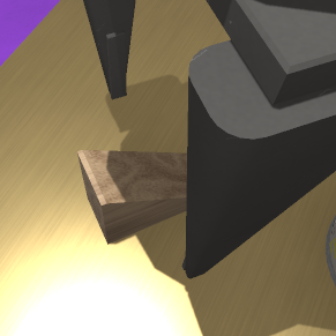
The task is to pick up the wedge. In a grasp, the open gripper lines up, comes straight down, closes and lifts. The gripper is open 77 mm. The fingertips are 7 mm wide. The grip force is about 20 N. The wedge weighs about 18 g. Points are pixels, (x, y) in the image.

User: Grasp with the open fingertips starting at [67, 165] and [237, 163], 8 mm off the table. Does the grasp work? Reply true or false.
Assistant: false
